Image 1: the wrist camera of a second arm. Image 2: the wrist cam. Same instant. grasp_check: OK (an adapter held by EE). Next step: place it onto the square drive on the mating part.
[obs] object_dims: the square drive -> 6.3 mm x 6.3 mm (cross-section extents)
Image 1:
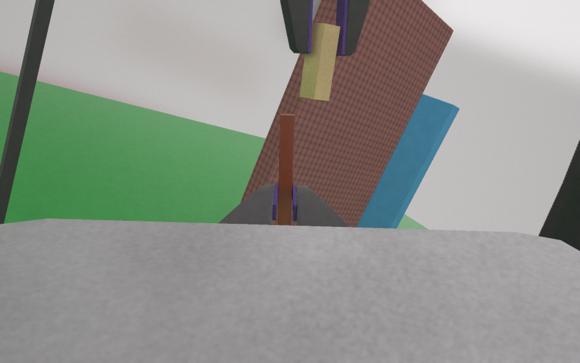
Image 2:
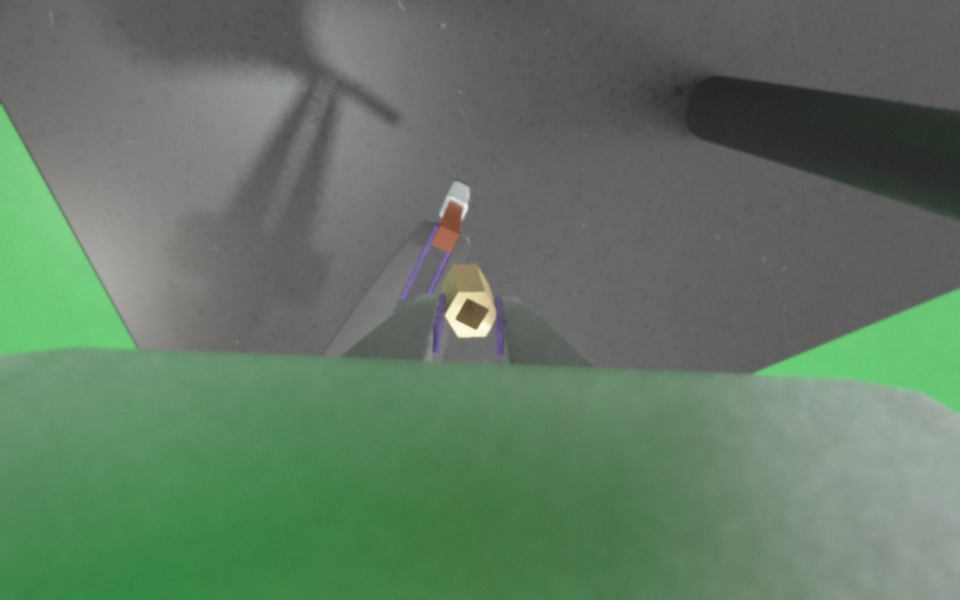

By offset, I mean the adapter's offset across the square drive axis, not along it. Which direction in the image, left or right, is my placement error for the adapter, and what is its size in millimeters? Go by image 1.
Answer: Right, 10.8 mm

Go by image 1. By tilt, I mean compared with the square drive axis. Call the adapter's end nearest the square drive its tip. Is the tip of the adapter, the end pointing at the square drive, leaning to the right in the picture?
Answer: No

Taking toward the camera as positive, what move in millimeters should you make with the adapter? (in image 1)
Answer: -7.8 mm

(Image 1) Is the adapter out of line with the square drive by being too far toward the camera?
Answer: Yes
